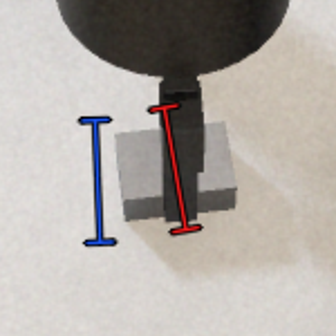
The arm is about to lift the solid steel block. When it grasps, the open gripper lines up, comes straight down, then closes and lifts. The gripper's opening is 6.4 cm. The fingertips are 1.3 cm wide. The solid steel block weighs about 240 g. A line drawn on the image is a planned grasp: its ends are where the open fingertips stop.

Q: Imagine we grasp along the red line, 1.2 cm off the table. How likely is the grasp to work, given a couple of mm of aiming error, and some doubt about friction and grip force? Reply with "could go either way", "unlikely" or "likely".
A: likely
